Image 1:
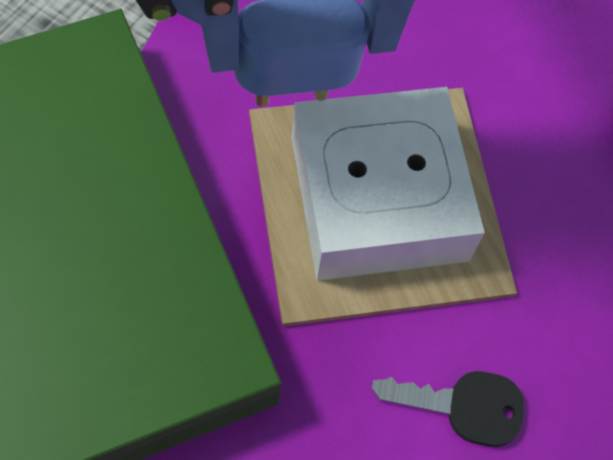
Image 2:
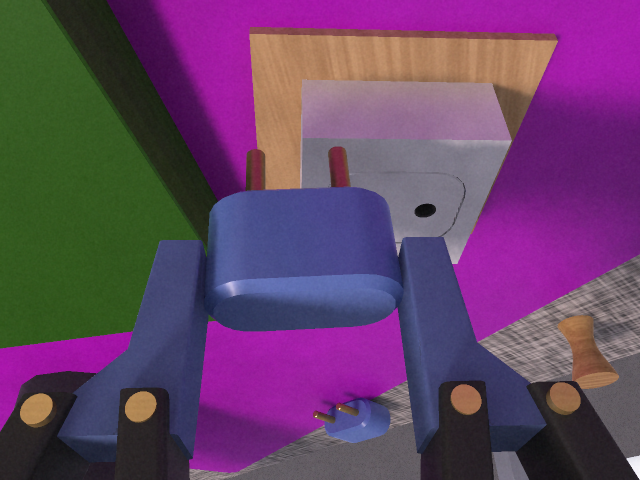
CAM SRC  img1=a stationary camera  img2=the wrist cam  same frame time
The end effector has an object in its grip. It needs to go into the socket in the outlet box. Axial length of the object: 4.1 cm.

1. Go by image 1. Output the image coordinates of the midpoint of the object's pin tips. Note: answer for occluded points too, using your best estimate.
(291, 98)
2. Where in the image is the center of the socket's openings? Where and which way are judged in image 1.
(387, 165)
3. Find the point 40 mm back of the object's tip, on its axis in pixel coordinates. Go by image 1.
(303, 24)
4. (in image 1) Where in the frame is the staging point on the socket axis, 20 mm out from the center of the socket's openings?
(396, 133)
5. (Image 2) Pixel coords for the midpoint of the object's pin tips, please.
(296, 152)
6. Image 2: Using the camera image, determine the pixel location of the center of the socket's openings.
(391, 210)
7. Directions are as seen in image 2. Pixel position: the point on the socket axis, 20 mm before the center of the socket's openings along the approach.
(400, 270)
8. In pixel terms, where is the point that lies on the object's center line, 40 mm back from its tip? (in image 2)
(305, 304)
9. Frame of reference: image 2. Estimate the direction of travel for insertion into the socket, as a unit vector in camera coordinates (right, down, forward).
[-0.03, -0.80, 0.59]
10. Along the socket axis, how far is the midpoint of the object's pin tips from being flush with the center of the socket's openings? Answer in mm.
4.0 mm
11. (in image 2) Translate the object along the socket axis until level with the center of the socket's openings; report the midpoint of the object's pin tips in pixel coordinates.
(296, 141)
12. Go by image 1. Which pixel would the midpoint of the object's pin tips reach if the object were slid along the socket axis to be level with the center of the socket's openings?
(290, 105)
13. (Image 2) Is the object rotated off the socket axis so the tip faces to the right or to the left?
left
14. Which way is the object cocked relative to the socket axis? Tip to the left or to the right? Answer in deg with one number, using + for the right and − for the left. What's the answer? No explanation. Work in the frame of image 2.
-2
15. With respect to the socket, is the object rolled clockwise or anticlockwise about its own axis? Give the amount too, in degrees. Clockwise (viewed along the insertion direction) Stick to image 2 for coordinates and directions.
anticlockwise, 1°
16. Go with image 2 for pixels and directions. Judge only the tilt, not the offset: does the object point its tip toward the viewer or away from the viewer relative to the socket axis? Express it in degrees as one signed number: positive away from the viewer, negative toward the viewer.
-2
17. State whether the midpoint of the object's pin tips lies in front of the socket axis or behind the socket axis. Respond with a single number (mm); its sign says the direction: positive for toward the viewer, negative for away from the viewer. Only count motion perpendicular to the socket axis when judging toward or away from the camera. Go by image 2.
29.1
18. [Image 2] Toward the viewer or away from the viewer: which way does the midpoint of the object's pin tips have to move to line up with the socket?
away
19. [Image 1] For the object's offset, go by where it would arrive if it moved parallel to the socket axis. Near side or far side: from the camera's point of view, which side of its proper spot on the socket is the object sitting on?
Far side
